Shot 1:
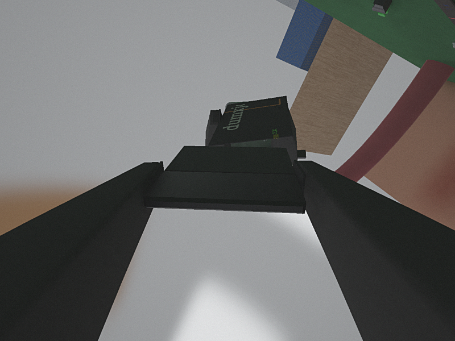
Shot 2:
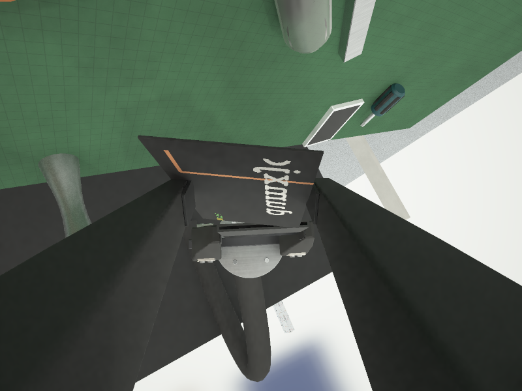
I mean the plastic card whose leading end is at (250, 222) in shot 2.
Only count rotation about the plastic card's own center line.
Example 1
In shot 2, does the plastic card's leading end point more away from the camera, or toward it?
away

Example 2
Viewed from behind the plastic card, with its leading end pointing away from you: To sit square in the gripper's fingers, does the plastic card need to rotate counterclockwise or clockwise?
counterclockwise
